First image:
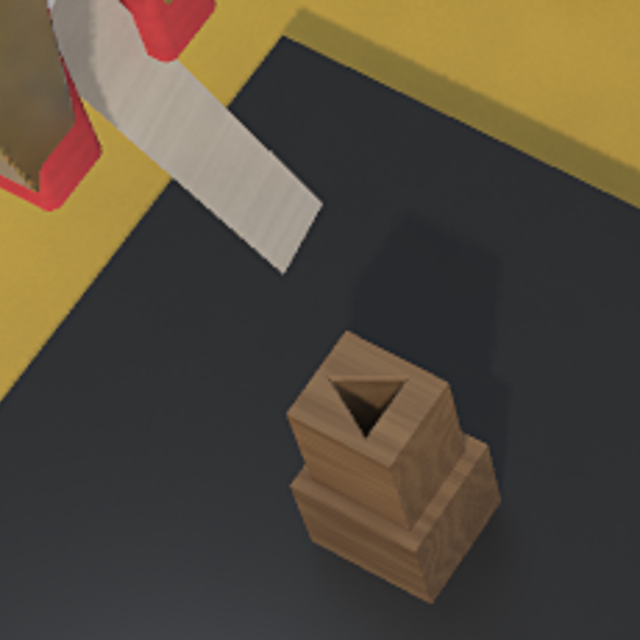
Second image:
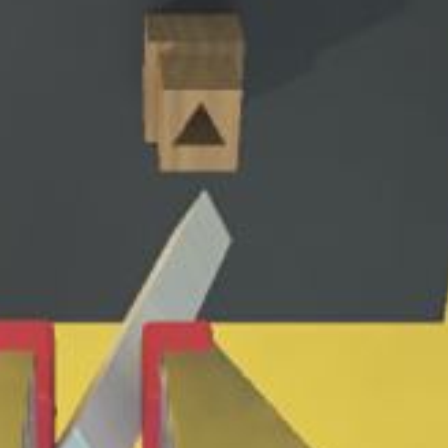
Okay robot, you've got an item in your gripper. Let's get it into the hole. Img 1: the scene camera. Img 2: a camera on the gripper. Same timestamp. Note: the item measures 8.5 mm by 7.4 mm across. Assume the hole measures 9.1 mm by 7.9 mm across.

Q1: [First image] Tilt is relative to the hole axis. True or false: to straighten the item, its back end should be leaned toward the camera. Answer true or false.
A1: false
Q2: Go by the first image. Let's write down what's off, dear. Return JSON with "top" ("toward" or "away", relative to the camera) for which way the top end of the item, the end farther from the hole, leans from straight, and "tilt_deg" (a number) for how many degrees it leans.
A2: {"top": "toward", "tilt_deg": 10}
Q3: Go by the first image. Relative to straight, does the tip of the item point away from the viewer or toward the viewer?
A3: away
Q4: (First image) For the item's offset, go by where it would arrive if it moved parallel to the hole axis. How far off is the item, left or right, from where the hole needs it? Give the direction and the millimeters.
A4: 3 mm left
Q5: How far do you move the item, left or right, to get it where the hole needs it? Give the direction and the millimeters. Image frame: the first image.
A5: 3 mm right
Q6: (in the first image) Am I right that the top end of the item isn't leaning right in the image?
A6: Yes
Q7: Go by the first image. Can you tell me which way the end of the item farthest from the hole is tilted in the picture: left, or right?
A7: Left
